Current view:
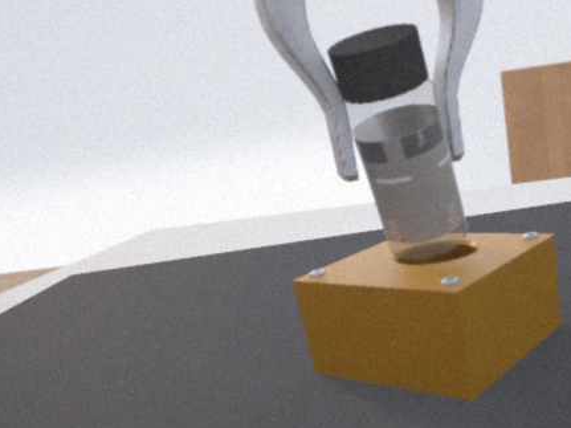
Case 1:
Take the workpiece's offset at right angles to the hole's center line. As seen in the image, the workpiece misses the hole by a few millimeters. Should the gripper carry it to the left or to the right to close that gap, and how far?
To the right, 1.6 mm
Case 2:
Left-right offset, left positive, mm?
1.6 mm
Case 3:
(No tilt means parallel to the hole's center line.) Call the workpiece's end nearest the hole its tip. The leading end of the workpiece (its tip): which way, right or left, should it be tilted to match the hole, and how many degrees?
Left, 6°
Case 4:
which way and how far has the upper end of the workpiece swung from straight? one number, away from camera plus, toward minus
-16°
